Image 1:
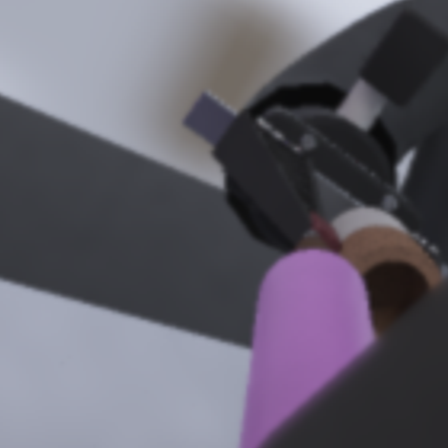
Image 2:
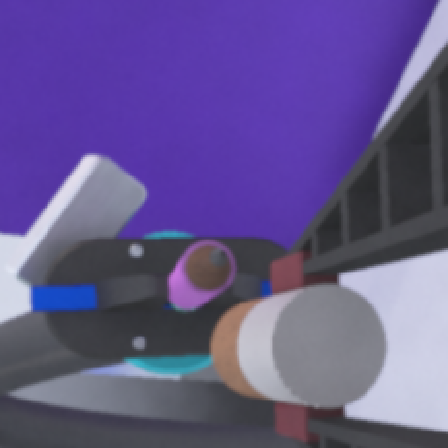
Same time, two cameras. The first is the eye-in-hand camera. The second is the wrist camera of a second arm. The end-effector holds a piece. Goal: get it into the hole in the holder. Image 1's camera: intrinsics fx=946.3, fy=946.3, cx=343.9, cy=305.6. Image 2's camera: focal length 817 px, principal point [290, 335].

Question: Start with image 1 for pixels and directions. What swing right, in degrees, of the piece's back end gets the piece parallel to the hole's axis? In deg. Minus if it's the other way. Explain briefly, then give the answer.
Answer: Leading end at [311, 234]
50 mm back along its center line: [313, 348]
If it were straight, that would be at [340, 311]
The difference has a component of 26.8 px left
At about 7.94 px/mm, that's 26.8 / 7.94 = 3.4 mm
Its back end leans asin(3.4 / 50) = 4° that way, so its leading end points right
Final answer: 4

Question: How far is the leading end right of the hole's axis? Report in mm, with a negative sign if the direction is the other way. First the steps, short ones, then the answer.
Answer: Leading end at [311, 234], hole at [392, 298]
Gap along the axis ≈ 16.5 mm
Pushed straight in, it lands at [305, 217]
Its miss has a component of 87.0 px left
Scale that way ≈ 5.08 px/mm
Offset = 87.0 / 5.08 = 17.1 mm
Final answer: -17.1

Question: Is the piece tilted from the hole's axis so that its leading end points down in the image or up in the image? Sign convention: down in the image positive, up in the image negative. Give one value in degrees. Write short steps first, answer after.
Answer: Leading end at [311, 234]
50 mm back along its center line: [313, 348]
If it were straight, that would be at [340, 311]
The difference has a component of 37.0 px down in the image
At about 7.62 px/mm, that's 37.0 / 7.62 = 4.9 mm
Its back end leans asin(4.9 / 50) = 6° that way, so its leading end points up in the image
Final answer: -6

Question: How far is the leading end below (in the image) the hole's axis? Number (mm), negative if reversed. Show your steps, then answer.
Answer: Leading end at [311, 234], hole at [392, 298]
Gap along the axis ≈ 16.5 mm
Pushed straight in, it lands at [305, 217]
Its miss has a component of 83.4 px up in the image
Scale that way ≈ 5.0 px/mm
Offset = 83.4 / 5.0 = 16.7 mm
Final answer: -16.7

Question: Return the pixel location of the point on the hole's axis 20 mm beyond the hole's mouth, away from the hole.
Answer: [409, 327]

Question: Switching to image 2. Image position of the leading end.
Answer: [223, 253]

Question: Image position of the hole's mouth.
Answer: [258, 348]

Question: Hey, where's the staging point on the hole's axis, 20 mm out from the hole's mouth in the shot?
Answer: [235, 349]

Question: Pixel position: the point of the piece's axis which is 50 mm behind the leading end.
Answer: [202, 273]

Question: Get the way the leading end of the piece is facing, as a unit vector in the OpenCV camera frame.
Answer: [0.21, -0.03, -0.98]

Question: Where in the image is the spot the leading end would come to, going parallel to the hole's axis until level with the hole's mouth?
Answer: [241, 244]

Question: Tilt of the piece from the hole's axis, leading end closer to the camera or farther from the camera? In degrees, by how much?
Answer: closer, 7°

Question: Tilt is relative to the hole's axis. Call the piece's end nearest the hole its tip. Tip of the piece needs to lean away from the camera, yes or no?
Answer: Yes

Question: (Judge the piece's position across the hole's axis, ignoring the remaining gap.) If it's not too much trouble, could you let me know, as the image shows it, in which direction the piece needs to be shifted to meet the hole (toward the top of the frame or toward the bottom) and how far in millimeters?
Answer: Toward the bottom of the frame, 23.8 mm
